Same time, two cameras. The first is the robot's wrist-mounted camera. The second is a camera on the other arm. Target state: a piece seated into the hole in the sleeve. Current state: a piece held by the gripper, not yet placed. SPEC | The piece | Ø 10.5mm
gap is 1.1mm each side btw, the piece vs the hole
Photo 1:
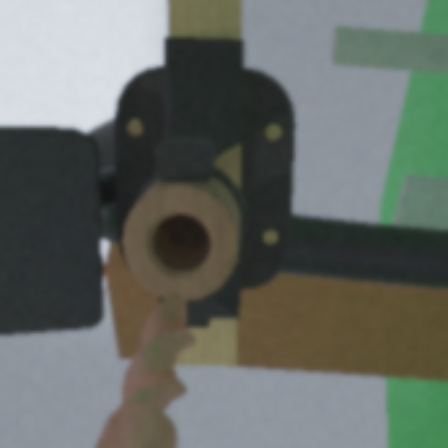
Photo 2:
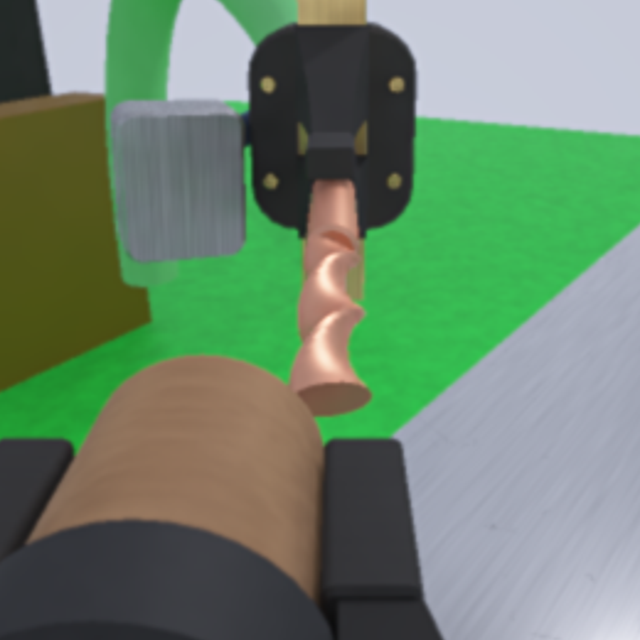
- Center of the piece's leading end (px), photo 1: (174, 317)
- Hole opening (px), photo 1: (181, 244)
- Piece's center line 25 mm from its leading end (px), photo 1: (163, 357)
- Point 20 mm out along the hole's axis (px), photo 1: (173, 265)
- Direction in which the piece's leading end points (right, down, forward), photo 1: [-0.03, -0.34, 0.94]
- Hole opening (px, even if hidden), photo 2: (209, 457)
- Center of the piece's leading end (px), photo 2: (329, 399)
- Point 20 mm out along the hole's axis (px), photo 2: (232, 372)
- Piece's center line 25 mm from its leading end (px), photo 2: (331, 319)
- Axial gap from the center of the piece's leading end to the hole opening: 11.8 mm
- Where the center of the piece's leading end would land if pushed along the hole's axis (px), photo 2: (329, 453)
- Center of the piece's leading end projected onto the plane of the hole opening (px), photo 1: (179, 302)

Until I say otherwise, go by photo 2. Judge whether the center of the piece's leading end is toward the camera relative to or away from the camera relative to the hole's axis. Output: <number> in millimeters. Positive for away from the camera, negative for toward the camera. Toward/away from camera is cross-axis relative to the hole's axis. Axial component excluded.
-2.5

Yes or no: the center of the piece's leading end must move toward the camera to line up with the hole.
No

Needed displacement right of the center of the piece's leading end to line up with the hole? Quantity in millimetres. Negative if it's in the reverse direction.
-12.6

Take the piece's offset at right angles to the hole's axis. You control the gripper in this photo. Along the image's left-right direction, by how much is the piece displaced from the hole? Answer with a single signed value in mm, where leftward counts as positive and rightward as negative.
-12.6 mm
